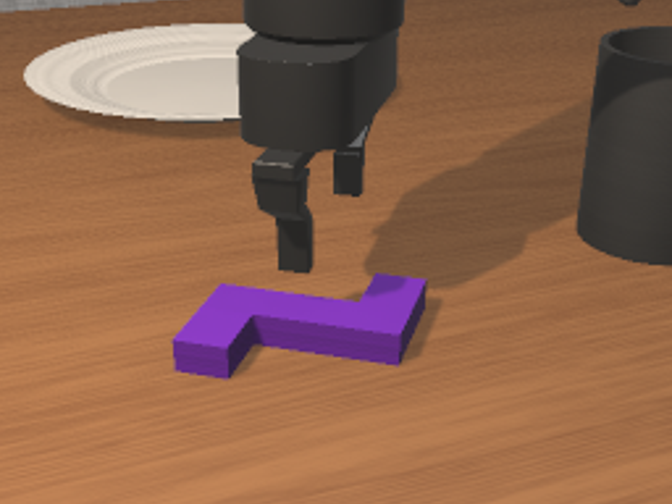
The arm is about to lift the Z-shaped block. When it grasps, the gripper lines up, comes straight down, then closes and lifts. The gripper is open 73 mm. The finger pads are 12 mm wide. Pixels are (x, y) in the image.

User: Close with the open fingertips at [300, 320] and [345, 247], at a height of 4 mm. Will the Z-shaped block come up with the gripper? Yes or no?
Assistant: No
